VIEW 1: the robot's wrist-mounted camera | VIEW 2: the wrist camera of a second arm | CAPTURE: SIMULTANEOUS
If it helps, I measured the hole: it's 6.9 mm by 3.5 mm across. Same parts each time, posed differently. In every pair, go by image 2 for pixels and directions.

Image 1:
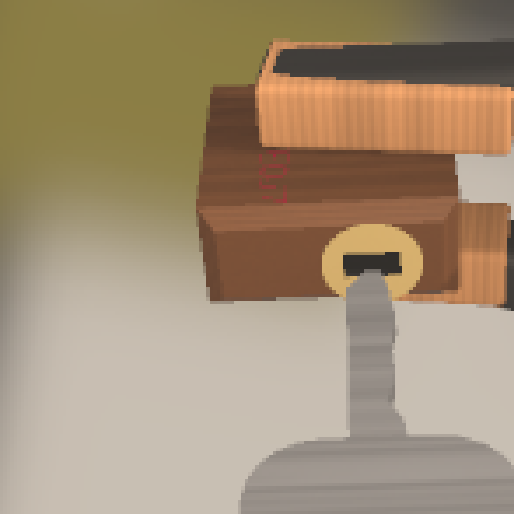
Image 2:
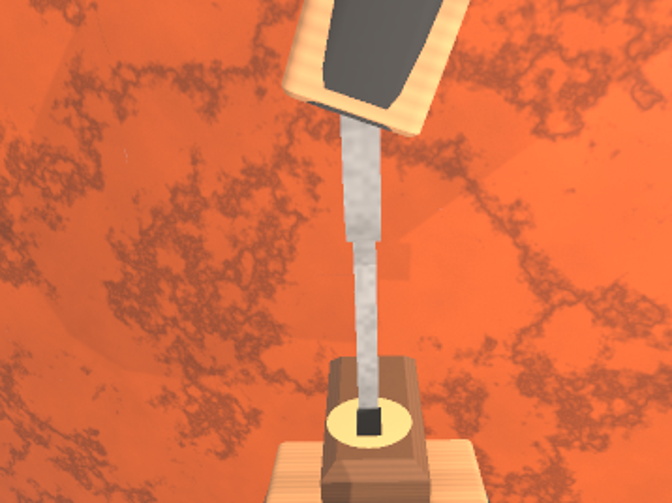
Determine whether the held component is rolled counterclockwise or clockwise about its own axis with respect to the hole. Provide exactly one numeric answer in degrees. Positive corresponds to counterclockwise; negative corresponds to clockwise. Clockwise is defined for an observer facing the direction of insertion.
0

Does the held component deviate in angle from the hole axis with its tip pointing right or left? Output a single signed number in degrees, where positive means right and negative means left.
0

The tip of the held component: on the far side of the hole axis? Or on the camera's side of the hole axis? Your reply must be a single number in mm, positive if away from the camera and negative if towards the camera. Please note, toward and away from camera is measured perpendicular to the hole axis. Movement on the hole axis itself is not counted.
0.0

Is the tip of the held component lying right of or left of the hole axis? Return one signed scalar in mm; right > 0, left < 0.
0.0

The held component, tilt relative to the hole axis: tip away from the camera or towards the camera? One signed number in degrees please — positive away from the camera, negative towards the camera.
0
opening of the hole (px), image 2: [369, 421]
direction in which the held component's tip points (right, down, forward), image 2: [0.04, 0.88, 0.48]

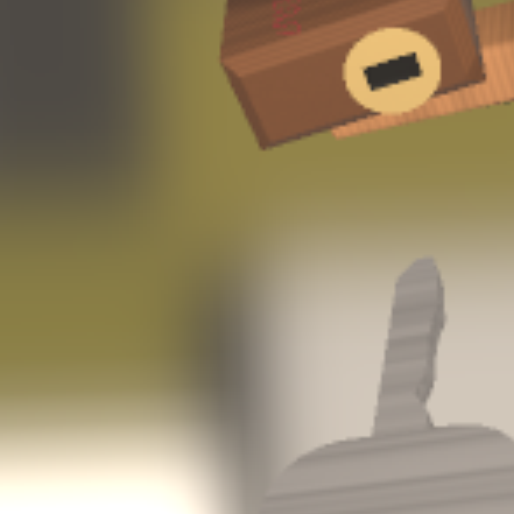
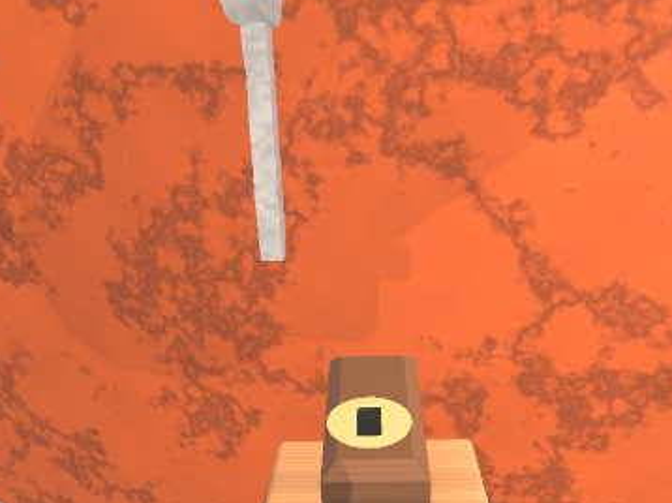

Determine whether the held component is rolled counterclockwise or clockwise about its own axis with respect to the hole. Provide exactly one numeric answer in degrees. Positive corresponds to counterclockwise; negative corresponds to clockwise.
0

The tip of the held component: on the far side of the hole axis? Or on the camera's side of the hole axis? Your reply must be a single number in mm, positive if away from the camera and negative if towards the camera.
1.4

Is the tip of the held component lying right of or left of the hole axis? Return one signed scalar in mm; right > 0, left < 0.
-11.6

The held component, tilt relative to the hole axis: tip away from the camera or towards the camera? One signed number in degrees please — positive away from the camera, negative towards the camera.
-9
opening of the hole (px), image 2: [369, 421]
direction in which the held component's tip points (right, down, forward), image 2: [0.04, 0.94, 0.34]
